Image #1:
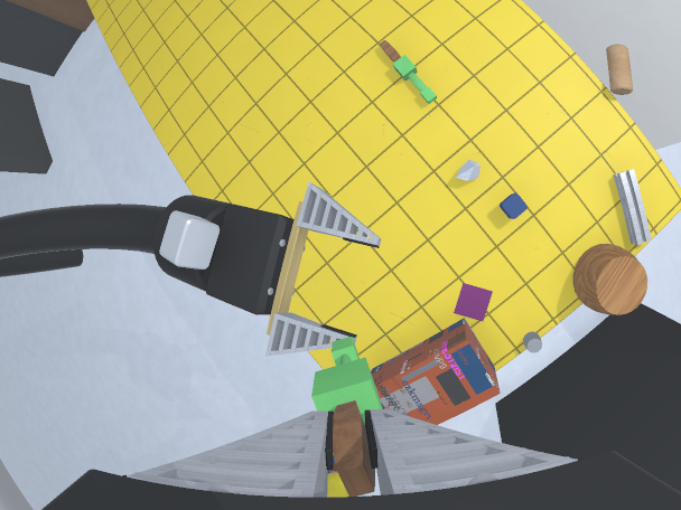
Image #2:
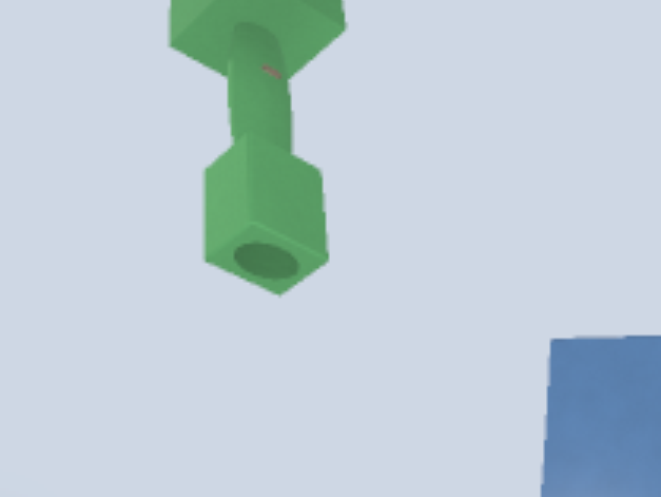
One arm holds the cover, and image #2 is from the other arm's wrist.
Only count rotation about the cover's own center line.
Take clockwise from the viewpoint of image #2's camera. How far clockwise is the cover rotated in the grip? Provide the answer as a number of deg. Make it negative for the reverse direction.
16

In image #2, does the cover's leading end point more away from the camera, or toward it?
toward

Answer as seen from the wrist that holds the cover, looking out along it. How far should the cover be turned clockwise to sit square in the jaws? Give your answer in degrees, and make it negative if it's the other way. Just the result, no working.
16

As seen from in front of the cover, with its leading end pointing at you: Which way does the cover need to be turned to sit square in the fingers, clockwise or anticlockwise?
anticlockwise
